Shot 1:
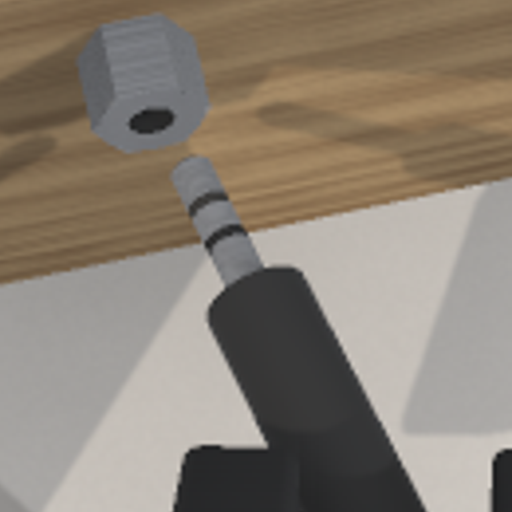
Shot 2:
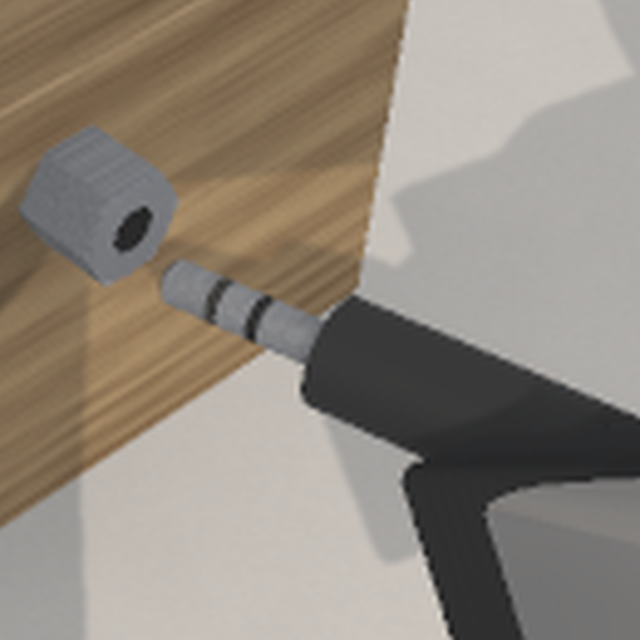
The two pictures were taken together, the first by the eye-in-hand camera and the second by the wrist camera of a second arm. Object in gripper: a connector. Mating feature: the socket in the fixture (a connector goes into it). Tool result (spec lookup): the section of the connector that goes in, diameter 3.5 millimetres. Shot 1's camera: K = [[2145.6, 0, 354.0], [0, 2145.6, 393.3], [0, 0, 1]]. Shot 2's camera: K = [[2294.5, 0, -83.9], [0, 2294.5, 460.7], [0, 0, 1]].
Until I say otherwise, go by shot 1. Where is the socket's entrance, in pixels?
(151, 120)
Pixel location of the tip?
(188, 165)
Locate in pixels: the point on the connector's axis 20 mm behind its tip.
(286, 360)
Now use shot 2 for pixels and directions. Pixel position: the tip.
(168, 278)
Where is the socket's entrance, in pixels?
(132, 229)
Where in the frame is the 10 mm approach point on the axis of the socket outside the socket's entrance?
(232, 301)
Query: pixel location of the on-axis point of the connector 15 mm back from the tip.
(345, 356)
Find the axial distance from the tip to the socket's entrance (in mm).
1.9
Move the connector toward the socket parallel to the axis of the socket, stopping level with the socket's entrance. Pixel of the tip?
(150, 265)
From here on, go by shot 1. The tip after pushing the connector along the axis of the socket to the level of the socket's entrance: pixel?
(183, 145)
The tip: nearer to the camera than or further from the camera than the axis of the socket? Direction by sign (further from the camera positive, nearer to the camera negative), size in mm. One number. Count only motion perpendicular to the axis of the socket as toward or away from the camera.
4.9
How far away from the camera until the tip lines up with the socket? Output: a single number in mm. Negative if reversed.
-4.9
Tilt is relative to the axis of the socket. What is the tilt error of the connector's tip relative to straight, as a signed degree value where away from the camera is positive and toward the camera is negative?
+3°
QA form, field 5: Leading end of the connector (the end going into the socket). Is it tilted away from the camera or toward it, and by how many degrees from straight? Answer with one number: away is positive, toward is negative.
3°
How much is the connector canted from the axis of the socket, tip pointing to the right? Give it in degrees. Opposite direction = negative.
-11
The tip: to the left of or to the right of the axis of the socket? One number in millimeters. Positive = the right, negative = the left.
2.0
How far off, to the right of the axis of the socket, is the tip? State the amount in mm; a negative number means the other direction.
2.0
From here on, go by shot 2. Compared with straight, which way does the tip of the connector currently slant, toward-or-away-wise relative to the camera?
Toward the camera
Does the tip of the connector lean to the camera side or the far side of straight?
It leans to the camera side, by 4°.
